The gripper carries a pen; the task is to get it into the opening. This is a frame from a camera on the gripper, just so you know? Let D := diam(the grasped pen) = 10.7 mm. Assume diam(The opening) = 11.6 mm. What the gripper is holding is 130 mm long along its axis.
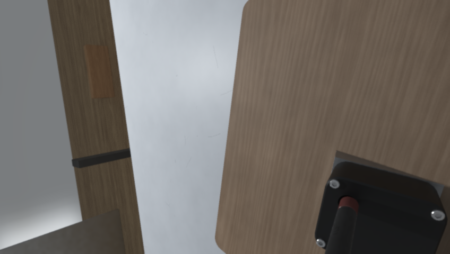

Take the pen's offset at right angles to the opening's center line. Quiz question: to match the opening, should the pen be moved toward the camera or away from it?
Away from it
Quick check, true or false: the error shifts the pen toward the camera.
True
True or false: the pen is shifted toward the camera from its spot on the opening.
True
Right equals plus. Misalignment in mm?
1 mm
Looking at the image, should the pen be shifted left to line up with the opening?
Yes
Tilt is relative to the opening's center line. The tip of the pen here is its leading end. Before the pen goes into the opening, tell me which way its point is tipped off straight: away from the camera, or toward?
Toward
